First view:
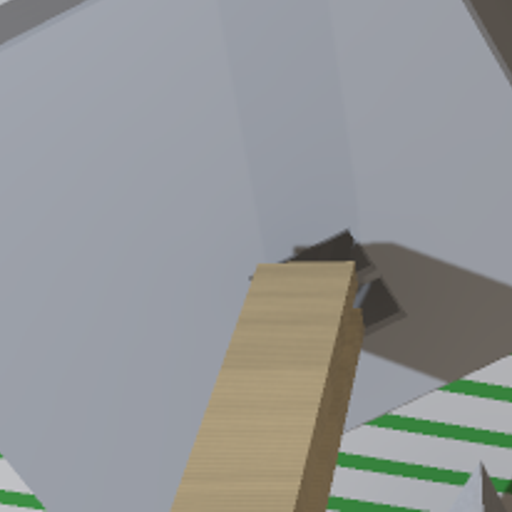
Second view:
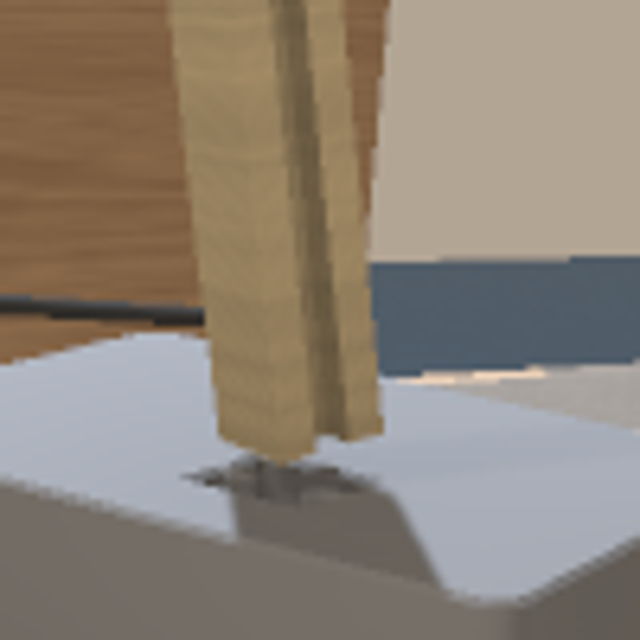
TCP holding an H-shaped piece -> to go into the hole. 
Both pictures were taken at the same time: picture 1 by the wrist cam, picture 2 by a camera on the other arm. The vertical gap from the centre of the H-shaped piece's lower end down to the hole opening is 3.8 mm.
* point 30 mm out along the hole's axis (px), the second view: (307, 173)
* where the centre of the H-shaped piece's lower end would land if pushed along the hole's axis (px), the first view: (317, 280)
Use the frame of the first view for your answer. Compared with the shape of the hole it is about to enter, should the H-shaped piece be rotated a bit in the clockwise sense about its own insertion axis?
No
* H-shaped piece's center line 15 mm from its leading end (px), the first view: (283, 400)
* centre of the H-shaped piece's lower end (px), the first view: (312, 298)
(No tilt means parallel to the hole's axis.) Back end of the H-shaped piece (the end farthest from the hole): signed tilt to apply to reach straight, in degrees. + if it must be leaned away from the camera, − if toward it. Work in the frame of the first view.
-11°
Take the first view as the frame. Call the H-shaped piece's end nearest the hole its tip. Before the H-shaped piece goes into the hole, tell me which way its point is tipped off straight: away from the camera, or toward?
Toward
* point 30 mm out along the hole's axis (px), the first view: (278, 476)
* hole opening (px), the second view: (283, 479)
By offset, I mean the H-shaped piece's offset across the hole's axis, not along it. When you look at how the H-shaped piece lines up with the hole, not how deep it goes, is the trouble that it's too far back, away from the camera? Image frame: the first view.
No
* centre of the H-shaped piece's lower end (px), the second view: (301, 436)
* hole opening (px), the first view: (328, 296)
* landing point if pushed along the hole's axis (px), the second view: (298, 473)
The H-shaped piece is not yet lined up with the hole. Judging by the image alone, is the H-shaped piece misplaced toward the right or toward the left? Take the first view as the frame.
Toward the left
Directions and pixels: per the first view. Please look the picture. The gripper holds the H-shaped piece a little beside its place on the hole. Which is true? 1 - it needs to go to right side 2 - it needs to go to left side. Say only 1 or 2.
1
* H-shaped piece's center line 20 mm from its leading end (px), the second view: (279, 238)
